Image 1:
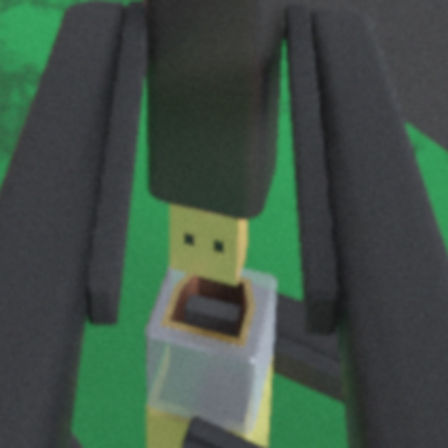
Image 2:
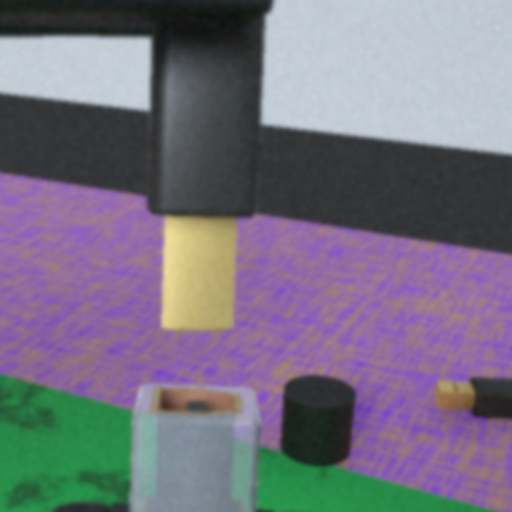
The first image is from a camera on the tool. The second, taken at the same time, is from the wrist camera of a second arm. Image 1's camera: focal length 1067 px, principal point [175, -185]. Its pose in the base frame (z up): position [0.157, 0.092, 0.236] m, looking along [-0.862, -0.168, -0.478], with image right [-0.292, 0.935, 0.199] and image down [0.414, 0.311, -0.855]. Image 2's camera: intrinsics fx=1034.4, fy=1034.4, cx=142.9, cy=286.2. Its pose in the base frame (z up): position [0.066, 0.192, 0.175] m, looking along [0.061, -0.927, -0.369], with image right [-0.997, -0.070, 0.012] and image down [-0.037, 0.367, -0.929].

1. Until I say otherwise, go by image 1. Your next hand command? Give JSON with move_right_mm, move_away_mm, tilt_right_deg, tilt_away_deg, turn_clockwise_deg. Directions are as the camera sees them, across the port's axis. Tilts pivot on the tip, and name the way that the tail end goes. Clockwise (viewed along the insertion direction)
{"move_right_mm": 0.3, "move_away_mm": 0.2, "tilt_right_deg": 0, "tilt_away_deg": 0, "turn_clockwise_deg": 0}
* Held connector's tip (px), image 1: [211, 254]
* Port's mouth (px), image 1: [212, 303]
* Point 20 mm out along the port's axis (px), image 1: [215, 180]
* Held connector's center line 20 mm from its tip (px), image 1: [213, 124]
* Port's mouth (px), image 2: [196, 401]
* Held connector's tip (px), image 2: [197, 323]
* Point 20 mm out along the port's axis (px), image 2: [203, 215]
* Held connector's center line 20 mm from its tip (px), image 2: [204, 134]
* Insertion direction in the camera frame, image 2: [-0.03, 0.99, 0.17]
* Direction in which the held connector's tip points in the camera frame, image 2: [-0.03, 0.99, 0.17]
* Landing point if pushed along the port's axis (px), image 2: [194, 400]
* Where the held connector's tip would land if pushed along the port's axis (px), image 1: [210, 304]
